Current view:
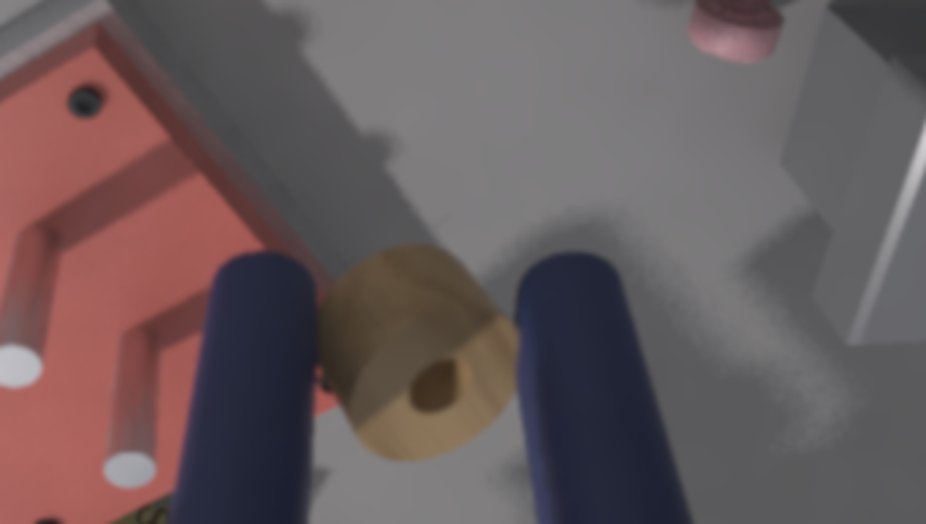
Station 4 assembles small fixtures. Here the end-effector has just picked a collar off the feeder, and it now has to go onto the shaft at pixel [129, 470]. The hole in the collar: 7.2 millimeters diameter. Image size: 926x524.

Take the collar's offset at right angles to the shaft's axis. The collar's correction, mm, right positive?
-32 mm
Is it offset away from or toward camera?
Toward
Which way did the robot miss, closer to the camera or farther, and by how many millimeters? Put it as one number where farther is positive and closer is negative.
-28 mm
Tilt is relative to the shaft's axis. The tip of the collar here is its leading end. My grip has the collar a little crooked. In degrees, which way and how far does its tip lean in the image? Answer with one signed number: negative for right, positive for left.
15°
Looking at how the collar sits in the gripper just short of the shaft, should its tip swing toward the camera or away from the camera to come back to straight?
Its tip should swing 3° toward the camera.
